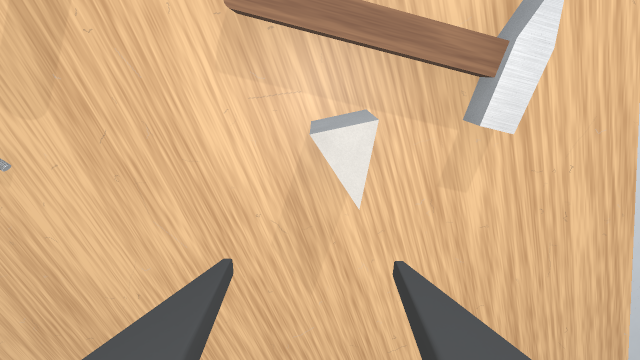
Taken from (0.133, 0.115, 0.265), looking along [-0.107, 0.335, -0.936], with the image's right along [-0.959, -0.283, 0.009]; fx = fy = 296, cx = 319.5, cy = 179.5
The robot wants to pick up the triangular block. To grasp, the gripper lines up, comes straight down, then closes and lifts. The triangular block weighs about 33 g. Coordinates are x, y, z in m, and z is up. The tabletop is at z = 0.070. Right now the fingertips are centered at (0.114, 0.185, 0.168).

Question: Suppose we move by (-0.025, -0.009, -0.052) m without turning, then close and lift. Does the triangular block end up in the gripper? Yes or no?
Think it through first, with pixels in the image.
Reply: Open fingertips: (305, 203) and (418, 205)
Their height above the table: 0.045 m
Way in: clear.
Between the pads: nothing. They close 0.004 m short of it.
Answer: No
